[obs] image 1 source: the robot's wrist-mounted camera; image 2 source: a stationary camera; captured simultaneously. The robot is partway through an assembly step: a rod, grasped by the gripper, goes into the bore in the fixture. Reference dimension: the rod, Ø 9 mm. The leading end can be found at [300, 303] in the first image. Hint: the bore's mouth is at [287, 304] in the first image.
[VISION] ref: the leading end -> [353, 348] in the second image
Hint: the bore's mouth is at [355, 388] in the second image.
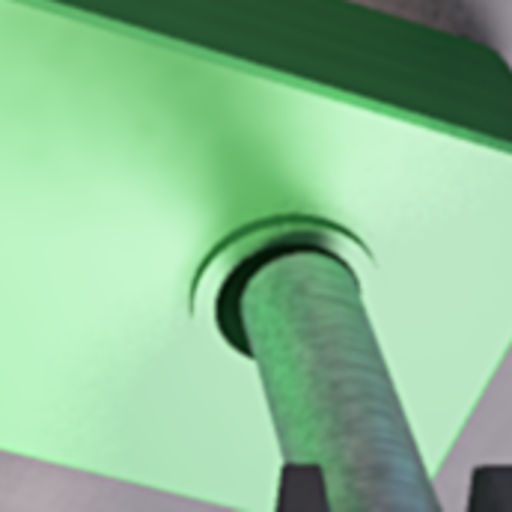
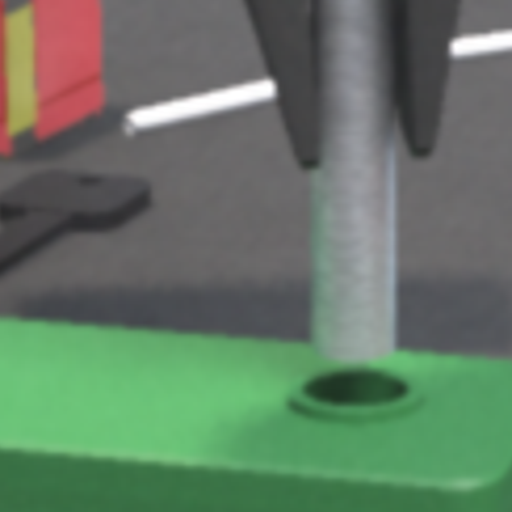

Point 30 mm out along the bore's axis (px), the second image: [354, 120]
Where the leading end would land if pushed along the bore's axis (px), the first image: [290, 273]

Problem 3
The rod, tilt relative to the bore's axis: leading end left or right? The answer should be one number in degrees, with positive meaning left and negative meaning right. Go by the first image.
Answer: 0
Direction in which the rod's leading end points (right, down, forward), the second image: [0.01, 0.94, 0.34]
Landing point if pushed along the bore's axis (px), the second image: [353, 380]

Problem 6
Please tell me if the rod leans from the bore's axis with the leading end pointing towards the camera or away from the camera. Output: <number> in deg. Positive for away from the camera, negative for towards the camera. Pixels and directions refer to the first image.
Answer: 0
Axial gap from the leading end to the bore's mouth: 3.7 mm

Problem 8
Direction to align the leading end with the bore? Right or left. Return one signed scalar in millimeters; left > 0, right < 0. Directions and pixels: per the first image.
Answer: +1.0

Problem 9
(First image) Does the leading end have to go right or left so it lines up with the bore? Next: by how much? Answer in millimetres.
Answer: 1.0 mm left
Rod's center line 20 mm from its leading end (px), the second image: [352, 170]
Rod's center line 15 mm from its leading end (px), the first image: [346, 444]

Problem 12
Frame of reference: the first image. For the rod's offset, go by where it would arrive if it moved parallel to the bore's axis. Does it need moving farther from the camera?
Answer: Yes.

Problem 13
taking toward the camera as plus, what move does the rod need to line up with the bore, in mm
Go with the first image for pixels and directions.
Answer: -2.8 mm

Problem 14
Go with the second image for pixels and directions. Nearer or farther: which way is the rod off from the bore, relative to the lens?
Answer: Farther

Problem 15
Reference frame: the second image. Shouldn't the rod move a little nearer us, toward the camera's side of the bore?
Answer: Yes
